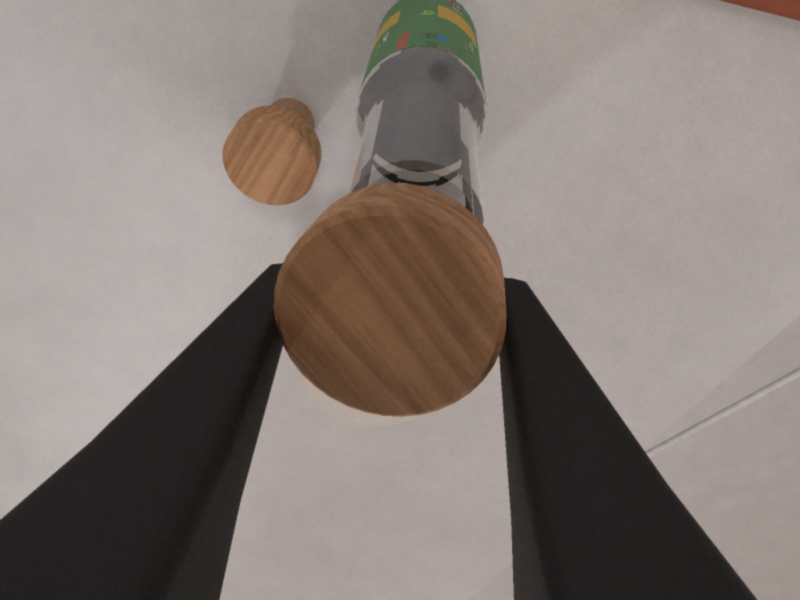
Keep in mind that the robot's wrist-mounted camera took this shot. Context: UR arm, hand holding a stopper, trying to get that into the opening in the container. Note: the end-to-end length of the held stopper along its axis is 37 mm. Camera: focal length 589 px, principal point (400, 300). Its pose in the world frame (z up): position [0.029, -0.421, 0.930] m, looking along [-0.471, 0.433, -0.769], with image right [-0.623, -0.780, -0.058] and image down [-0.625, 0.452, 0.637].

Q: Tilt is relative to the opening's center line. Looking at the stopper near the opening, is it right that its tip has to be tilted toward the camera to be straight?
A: Yes
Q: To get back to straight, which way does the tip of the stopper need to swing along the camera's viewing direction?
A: Toward the camera
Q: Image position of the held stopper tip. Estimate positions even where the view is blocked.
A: (416, 234)
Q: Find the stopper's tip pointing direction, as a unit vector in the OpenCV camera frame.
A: [0.13, -0.42, 0.90]
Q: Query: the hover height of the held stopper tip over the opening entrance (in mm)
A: 4.2 mm
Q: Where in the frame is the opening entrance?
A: (413, 224)
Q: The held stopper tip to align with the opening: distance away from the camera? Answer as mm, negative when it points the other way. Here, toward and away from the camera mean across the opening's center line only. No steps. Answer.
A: 0.5
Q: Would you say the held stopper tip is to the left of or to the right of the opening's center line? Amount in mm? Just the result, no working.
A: Right, 0.7 mm
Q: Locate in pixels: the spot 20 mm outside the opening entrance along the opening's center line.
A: (408, 287)
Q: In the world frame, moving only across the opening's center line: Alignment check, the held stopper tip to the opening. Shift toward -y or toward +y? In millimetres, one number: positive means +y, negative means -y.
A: 0.8
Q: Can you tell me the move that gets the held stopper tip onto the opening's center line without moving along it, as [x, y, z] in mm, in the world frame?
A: [0.1, 0.8, 0.0]
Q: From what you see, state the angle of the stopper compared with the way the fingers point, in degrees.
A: 16.1°
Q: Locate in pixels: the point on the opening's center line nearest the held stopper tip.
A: (412, 236)
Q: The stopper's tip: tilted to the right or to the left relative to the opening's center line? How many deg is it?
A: Right, 5.1°
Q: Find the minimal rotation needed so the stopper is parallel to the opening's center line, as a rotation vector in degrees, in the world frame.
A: [-6, -14, 0]
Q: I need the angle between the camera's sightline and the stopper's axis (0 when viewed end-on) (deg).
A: 19.6°
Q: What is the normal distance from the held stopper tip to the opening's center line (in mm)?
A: 0.9 mm
